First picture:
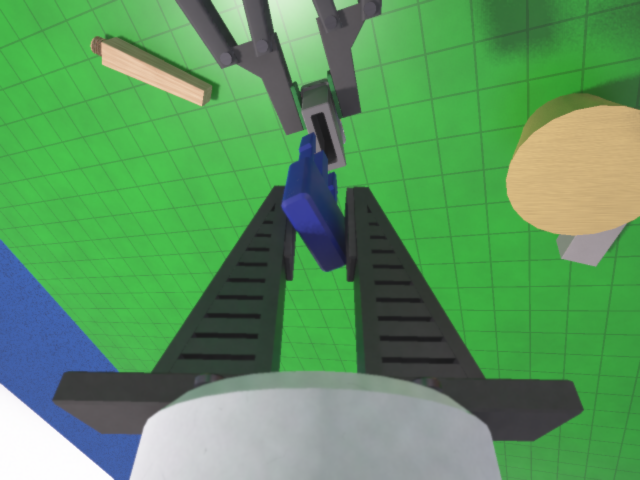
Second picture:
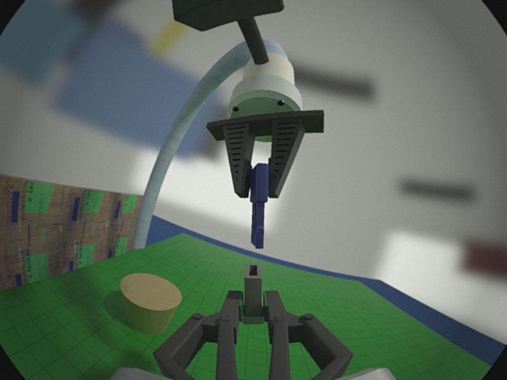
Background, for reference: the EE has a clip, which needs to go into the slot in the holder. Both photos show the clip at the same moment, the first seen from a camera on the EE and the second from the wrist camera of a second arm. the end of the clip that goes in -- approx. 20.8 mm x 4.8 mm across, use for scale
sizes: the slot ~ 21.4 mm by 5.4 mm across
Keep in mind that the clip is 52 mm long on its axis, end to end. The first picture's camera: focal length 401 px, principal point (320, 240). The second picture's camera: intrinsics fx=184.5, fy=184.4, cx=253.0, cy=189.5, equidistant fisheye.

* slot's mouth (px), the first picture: (324, 139)
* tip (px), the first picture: (319, 157)
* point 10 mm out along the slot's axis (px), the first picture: (325, 148)
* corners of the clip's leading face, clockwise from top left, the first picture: (301, 137), (313, 131), (336, 175), (325, 180)
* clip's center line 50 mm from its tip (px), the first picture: (316, 233)
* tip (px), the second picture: (256, 245)
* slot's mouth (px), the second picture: (253, 270)
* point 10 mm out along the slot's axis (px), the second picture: (253, 256)
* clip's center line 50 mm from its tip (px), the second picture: (258, 169)
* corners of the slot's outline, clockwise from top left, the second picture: (249, 265), (257, 265), (257, 275), (248, 275)
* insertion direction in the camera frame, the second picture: [0.00, 1.00, -0.08]
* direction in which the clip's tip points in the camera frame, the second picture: [-0.03, 1.00, -0.09]
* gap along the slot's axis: 17 mm
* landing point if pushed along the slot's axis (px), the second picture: (256, 270)
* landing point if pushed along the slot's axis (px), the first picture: (319, 140)

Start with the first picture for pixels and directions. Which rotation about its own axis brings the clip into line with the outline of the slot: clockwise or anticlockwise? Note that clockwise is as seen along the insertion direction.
clockwise

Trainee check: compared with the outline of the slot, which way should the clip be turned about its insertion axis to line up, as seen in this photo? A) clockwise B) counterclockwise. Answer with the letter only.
A

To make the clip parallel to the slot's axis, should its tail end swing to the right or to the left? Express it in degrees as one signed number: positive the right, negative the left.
1

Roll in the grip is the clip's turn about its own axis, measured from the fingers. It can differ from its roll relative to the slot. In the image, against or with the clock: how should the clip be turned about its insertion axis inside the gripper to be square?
with the clock

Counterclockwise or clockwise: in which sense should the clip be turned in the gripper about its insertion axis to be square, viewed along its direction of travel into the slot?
Clockwise

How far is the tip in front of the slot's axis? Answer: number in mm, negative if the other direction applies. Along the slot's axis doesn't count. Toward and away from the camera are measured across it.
0
